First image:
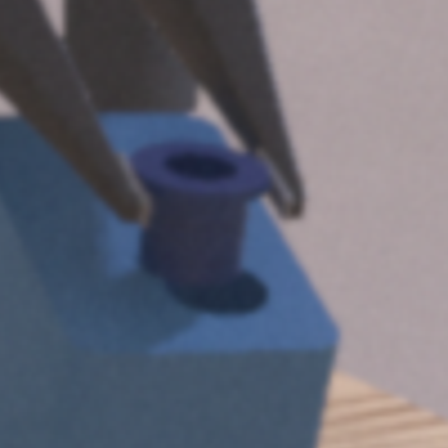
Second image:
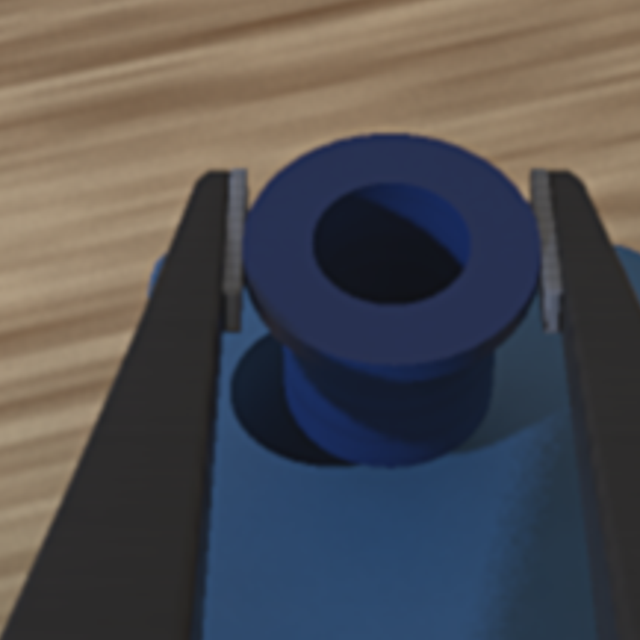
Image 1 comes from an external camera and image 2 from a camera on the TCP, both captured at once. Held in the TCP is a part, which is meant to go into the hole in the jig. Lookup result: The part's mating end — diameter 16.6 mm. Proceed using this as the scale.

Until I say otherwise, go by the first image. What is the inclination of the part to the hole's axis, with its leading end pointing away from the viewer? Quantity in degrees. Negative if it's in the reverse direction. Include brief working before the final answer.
If it were straight, the part would be seen about 60° from end-on
It's seen about 68° from end-on
Its back end leans 68 - 60 = 8° away from the viewer, so its leading end points toward the viewer
Answer: -8
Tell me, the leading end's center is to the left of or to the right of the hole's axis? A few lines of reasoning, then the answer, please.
Leading end at (189, 264), hole at (216, 287)
Gap along the axis ≈ 3.1 mm
Pushed straight in, it lands at (186, 281)
Its miss has a component of 30.7 px to the left
Scale that way ≈ 6.32 px/mm
Offset = 30.7 / 6.32 = 4.9 mm
Answer: left
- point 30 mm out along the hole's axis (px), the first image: (246, 121)
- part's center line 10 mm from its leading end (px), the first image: (195, 205)
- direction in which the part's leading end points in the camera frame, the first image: [-0.11, 0.91, 0.40]
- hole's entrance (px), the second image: (334, 388)
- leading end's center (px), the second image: (389, 379)
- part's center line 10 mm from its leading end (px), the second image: (390, 298)
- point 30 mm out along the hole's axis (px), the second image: (333, 91)
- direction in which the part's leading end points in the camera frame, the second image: [0.00, 0.77, 0.64]
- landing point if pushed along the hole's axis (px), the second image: (388, 407)
